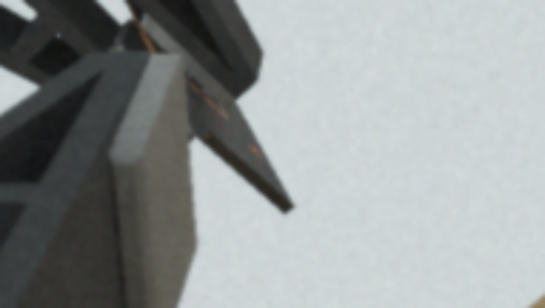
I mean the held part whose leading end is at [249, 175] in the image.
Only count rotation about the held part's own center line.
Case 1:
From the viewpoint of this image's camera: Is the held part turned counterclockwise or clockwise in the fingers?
clockwise
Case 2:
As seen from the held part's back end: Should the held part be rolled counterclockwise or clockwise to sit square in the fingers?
clockwise
